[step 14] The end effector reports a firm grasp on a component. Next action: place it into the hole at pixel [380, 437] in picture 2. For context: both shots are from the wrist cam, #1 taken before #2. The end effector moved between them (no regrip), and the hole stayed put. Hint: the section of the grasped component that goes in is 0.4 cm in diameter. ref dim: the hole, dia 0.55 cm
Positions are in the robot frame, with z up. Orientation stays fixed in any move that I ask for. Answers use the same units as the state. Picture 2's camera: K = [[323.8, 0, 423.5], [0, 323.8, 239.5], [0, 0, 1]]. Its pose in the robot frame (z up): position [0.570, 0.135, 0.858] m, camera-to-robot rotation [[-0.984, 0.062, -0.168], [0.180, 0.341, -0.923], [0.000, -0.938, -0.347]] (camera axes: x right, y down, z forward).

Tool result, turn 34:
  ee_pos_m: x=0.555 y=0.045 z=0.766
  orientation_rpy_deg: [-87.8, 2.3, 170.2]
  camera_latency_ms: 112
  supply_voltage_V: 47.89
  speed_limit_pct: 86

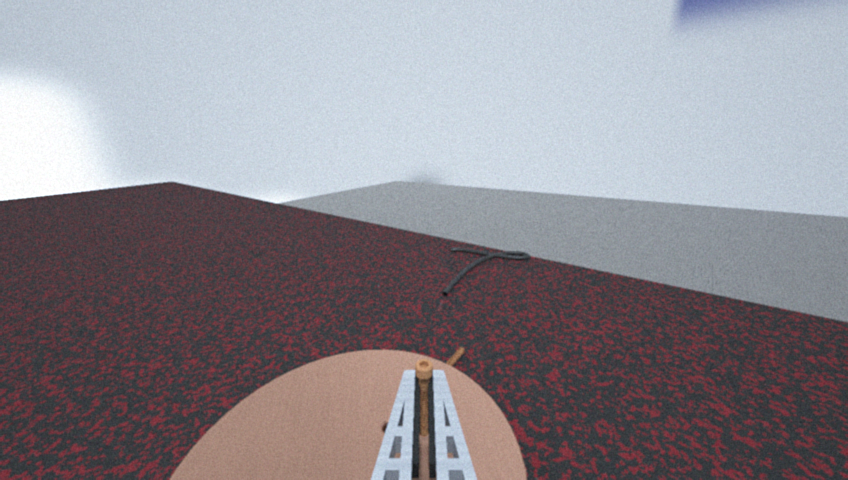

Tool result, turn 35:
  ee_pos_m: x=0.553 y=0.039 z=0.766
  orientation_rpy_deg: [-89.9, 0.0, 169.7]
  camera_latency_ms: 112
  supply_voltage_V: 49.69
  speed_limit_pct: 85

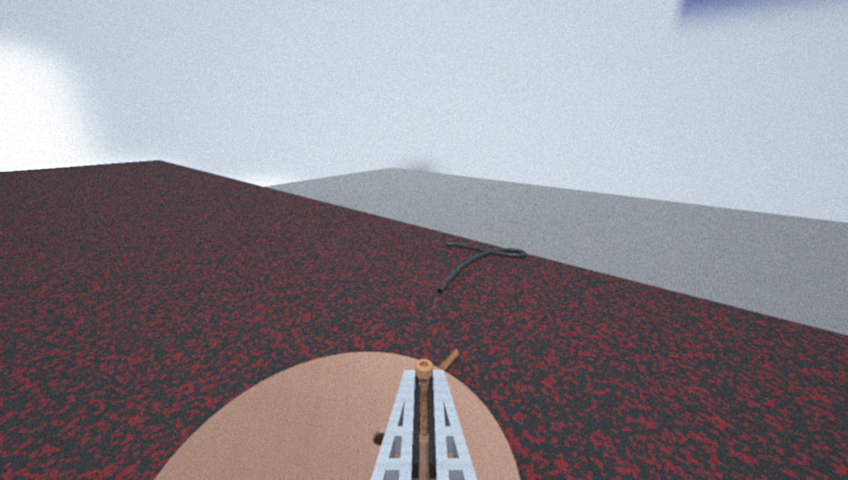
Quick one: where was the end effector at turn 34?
x=0.555 y=0.045 z=0.766
